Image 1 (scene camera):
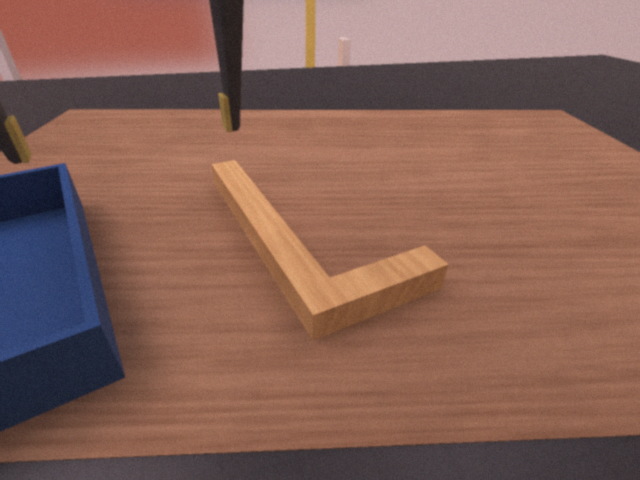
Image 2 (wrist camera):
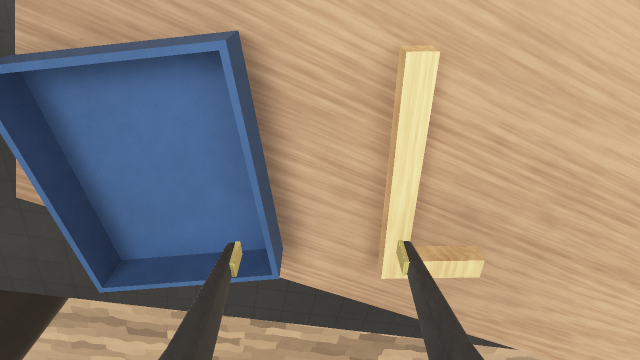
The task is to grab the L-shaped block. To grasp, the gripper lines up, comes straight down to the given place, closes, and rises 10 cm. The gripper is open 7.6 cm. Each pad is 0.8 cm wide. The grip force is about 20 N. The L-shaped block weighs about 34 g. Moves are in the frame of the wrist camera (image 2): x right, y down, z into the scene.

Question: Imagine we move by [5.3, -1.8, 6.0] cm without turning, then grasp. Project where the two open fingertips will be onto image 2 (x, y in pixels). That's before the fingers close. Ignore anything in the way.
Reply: [342, 203] and [456, 202]

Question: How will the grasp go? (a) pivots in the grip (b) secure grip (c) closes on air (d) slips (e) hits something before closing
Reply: b

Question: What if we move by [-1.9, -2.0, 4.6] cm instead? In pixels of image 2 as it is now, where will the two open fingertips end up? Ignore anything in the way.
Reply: [227, 201] and [349, 200]

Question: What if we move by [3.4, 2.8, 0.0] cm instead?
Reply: [311, 304] and [466, 302]

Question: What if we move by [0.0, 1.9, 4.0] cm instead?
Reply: [256, 265] and [382, 264]

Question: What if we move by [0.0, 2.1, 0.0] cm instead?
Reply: [241, 291] and [396, 289]
